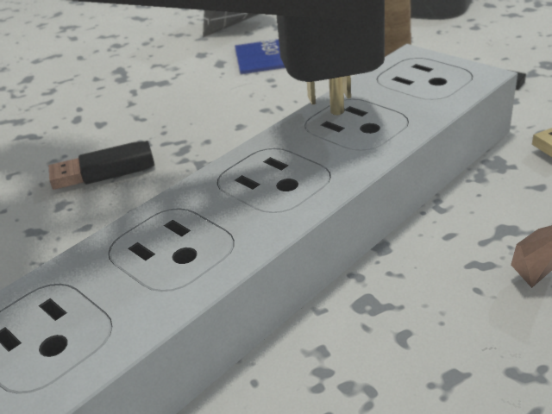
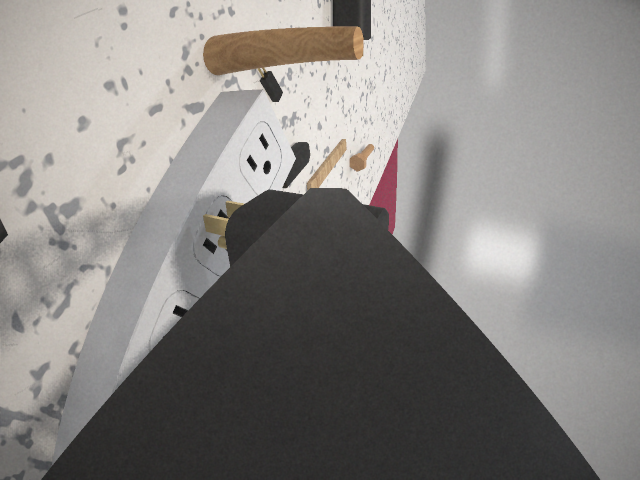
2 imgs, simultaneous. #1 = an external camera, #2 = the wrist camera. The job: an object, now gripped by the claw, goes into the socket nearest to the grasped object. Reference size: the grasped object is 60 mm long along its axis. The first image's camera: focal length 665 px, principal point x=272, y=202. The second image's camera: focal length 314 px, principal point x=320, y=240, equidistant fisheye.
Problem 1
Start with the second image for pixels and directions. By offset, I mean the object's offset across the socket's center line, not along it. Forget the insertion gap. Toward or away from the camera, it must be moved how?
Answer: Away from the camera
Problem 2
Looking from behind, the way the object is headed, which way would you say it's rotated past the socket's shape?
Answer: Clockwise.
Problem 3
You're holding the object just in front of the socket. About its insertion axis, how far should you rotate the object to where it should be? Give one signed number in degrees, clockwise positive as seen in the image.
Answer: -36°
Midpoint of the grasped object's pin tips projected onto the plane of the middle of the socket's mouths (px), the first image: x=333, y=114
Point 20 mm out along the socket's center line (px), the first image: x=354, y=69
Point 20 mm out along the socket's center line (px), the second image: x=263, y=247
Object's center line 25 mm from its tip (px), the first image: x=329, y=36
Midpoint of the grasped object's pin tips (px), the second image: x=218, y=227
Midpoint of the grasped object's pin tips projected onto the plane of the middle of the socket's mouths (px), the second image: x=210, y=225
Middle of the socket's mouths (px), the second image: x=223, y=237
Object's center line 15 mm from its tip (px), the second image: x=250, y=235
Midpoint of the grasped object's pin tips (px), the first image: x=333, y=104
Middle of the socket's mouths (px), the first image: x=356, y=123
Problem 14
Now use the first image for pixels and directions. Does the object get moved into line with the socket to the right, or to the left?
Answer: right
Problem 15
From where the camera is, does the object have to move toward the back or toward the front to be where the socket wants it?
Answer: front
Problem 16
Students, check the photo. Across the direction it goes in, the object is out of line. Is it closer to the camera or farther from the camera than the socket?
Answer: Farther
